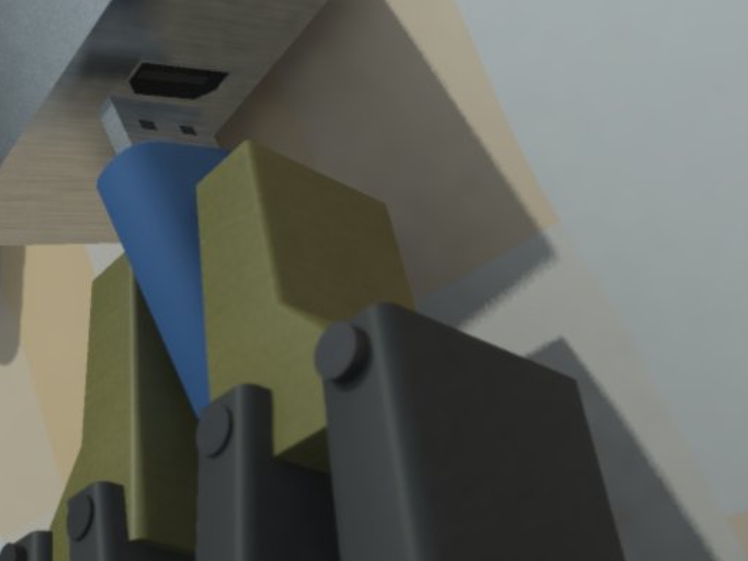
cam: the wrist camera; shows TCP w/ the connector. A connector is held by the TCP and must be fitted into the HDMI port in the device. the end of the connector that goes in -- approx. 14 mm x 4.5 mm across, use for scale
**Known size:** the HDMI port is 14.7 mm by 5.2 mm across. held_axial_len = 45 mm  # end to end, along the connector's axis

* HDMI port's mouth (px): [176, 82]
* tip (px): [144, 113]
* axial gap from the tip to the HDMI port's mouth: 3.7 mm
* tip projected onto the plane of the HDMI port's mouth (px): [132, 90]
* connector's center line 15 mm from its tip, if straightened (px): [198, 211]
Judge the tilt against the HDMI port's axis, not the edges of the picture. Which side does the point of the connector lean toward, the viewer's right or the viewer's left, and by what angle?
The viewer's right, 2°
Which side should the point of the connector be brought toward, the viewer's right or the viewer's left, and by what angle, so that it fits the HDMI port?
The viewer's left, 2°
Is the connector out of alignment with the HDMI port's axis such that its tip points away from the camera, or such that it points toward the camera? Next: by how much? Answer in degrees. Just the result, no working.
away, 3°
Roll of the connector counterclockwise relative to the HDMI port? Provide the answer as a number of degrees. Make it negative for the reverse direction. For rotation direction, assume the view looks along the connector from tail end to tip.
0
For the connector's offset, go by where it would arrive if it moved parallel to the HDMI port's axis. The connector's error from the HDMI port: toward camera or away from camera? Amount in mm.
Toward camera, 3.3 mm.
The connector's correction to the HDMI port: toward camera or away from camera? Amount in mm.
Away from camera, 3.3 mm.
